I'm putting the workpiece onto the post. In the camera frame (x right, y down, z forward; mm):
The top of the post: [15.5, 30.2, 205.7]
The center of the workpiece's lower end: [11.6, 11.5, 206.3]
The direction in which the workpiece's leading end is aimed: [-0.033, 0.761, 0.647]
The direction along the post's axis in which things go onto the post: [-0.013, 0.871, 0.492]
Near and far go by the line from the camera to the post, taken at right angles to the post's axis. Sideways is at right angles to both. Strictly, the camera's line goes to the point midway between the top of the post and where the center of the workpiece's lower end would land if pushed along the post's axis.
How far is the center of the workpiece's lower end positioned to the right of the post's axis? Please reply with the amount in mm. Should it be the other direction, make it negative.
-4.9
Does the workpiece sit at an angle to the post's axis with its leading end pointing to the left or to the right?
Left
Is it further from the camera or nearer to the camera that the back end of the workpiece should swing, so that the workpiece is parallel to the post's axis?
Further
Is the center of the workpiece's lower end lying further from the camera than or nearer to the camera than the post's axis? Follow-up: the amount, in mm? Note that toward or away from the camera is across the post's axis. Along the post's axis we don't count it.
9.3 mm further
